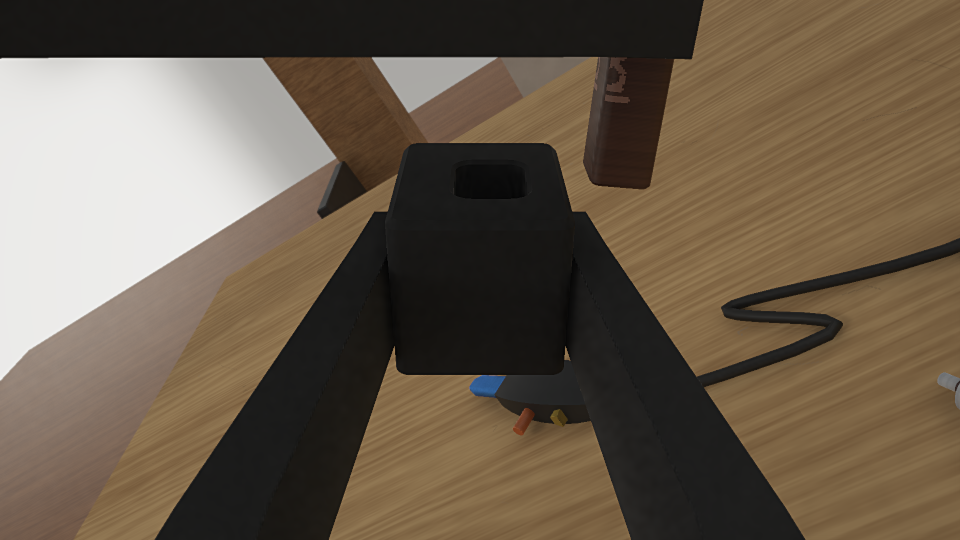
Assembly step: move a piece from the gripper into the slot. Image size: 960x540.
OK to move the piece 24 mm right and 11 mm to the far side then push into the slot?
No. That move goes the wrong way. Swing the piece's back end 4° left and 6° to the near side, pivoting on its tip. Move the piece 24 mm left and 11 mm to the far side. Then guide it straight in.
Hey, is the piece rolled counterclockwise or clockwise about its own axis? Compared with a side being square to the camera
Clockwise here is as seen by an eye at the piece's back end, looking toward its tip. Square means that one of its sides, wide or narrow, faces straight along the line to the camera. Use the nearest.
counterclockwise
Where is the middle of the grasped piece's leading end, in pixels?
(614,176)
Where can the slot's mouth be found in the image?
(490,178)
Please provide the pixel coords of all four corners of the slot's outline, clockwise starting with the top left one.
(455,161), (524,161), (529,197), (452,197)
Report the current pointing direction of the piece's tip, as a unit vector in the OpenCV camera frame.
[-0.08, 0.90, 0.43]
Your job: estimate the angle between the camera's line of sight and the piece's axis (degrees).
74°
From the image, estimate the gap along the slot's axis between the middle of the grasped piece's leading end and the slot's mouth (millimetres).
6 mm
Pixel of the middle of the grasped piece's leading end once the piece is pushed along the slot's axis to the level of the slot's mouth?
(611,205)
